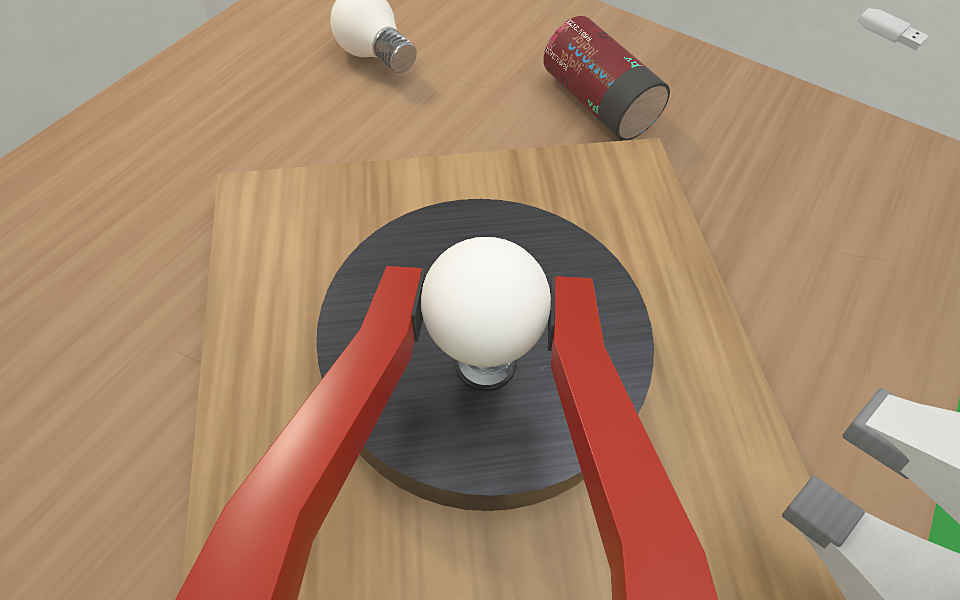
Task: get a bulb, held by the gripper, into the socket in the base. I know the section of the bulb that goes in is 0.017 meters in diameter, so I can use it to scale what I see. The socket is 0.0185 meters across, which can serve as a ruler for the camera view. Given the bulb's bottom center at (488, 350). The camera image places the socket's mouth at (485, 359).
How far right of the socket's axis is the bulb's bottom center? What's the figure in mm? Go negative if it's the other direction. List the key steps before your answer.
Bottom at (488, 350), socket at (485, 359)
Gap along the axis ≈ 10.9 mm
Pushed straight in, it lands at (486, 365)
Its miss has a component of 1.4 px right
Scale that way ≈ 2.98 px/mm
Offset = 1.4 / 2.98 = 0.5 mm
Final answer: 0.5
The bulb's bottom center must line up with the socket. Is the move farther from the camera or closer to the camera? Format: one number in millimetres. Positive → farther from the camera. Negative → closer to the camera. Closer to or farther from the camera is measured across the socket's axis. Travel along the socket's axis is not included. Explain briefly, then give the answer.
Bottom at (488, 350), socket at (485, 359)
Gap along the axis ≈ 10.9 mm
Pushed straight in, it lands at (486, 365)
Its miss has a component of 5.6 px closer to the camera
Scale that way ≈ 2.67 px/mm
Offset = 5.6 / 2.67 = 2.1 mm
Final answer: 2.1
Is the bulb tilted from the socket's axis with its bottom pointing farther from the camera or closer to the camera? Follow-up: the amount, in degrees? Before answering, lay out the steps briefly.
If it were straight, the bulb would be seen about 28° from end-on
It's seen about 20° from end-on
Its back end leans 28 - 20 = 8° closer to the camera, so its bottom points farther from the camera
Final answer: 8 degrees farther
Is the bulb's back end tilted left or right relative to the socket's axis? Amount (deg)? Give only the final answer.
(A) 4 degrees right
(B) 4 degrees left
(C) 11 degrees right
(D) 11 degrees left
B
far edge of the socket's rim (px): (488, 336)
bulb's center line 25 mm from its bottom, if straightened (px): (493, 310)
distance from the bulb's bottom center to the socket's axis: 2.2 mm
